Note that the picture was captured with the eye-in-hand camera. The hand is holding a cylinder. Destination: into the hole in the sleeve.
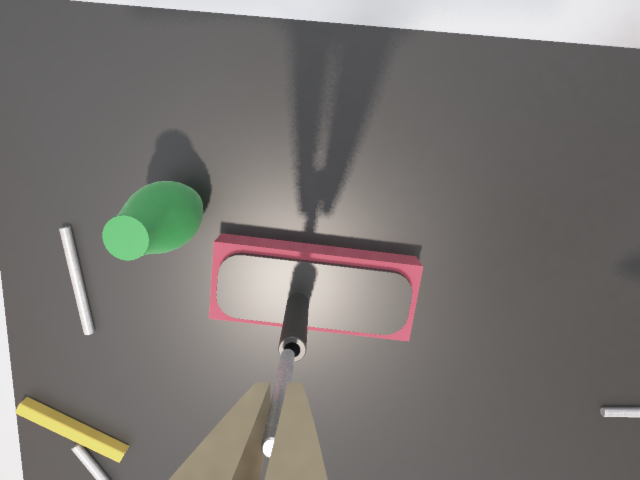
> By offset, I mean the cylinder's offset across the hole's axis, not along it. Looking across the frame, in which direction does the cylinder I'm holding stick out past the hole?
To the left.

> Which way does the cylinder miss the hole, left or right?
left

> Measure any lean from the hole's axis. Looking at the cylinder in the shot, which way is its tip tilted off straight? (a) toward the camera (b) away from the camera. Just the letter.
b
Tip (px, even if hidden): [287, 355]
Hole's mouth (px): [292, 349]
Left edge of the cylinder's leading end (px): [282, 354]
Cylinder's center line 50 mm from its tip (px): [276, 422]
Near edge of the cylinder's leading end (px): [288, 349]
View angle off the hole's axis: 29°
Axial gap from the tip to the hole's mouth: 4.0 mm
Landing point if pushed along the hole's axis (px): [288, 350]
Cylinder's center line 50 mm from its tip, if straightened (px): [275, 444]
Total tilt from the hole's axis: 8°
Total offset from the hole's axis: 1.4 mm
